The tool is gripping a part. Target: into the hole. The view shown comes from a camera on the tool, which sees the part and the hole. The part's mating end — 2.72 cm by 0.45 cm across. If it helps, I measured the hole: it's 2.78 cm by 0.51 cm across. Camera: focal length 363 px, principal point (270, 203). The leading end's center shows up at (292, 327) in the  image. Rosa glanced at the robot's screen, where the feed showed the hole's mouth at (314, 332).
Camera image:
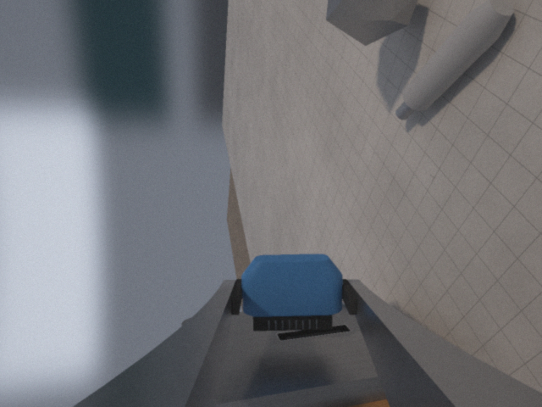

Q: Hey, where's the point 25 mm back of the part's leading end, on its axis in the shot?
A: (291, 259)

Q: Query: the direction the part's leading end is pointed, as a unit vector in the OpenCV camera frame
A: [0.02, 0.98, 0.20]

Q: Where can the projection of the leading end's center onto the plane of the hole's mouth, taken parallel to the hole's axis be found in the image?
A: (292, 344)

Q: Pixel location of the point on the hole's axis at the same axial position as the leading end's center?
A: (314, 316)

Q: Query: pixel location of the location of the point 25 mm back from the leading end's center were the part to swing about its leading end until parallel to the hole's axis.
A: (293, 258)

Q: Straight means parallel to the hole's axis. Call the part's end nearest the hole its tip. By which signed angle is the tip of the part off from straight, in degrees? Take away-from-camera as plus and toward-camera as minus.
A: +3°

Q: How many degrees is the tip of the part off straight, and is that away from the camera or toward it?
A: 3°, away from the camera

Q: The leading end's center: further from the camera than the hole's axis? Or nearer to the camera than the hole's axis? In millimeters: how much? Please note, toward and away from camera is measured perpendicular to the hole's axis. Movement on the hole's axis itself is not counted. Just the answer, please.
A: Nearer, 9.2 mm

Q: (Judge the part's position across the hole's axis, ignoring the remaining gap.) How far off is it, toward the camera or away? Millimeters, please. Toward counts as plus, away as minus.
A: +9.2 mm

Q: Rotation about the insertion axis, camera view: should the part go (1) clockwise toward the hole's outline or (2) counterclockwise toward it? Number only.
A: 2

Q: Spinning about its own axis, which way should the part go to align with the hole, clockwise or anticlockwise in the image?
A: It should go anticlockwise.
